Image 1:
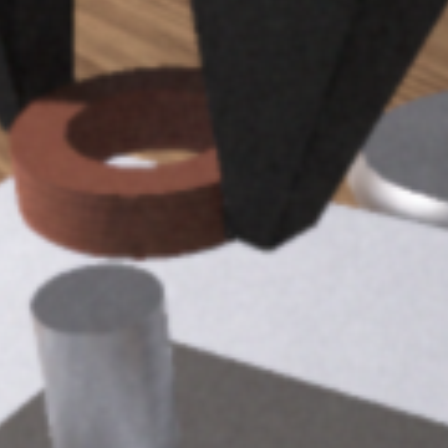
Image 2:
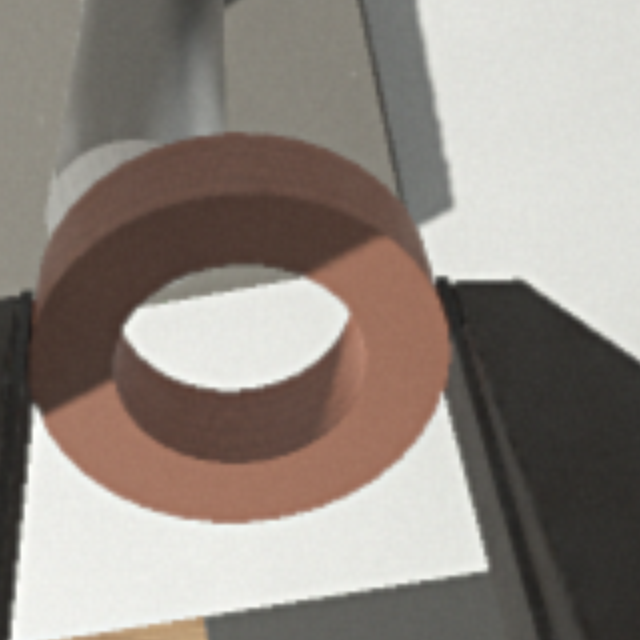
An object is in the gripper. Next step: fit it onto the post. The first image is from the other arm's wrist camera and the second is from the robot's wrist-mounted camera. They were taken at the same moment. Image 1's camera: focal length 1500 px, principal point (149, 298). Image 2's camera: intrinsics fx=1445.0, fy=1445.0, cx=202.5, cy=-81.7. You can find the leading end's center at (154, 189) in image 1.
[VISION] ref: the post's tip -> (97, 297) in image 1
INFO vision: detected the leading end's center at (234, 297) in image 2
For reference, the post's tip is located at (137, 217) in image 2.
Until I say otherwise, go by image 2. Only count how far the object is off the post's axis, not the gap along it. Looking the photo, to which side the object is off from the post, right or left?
Right
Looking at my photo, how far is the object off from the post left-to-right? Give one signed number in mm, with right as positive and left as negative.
+7.2 mm
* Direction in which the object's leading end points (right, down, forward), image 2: [-0.03, -0.41, 0.91]
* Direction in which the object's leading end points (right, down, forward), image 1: [0.08, 0.83, 0.54]
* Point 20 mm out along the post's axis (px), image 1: (73, 124)
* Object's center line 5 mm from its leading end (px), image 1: (150, 143)
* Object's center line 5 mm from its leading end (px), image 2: (238, 347)
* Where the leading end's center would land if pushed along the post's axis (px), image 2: (231, 181)
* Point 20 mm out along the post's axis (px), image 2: (123, 400)
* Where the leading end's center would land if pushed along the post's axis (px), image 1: (167, 308)
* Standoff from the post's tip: 13.8 mm
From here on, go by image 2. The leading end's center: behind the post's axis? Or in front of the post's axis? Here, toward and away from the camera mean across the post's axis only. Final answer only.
In front
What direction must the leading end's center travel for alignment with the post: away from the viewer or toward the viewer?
Away
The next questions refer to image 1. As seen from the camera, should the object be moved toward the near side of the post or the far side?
far
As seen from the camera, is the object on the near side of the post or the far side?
near
